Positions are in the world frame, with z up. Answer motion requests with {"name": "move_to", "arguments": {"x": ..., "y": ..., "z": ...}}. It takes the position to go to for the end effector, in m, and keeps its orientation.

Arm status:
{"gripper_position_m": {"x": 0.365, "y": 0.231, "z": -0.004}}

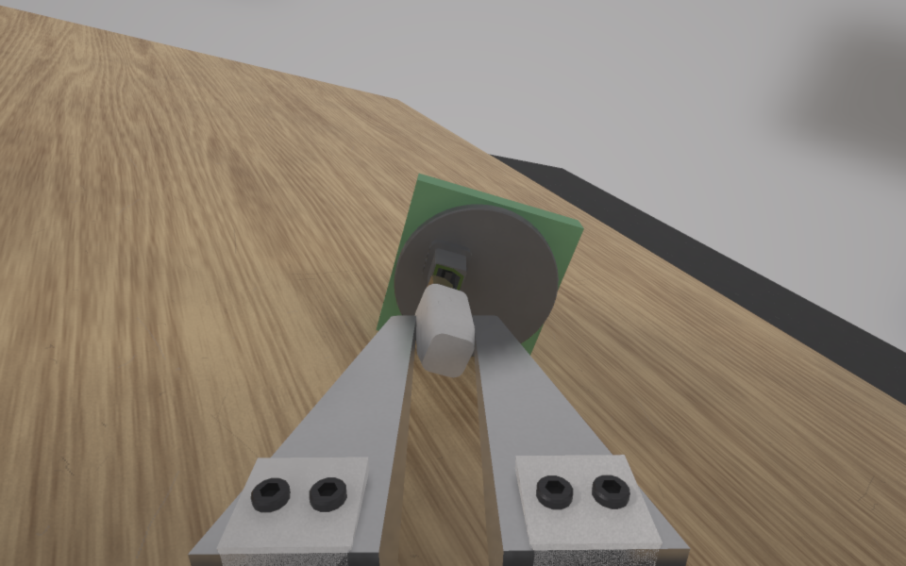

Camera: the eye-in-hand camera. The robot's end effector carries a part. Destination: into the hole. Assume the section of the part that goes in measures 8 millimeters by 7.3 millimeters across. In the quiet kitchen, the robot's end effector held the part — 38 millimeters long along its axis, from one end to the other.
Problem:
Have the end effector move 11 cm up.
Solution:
{"name": "move_to", "arguments": {"x": 0.365, "y": 0.231, "z": 0.106}}
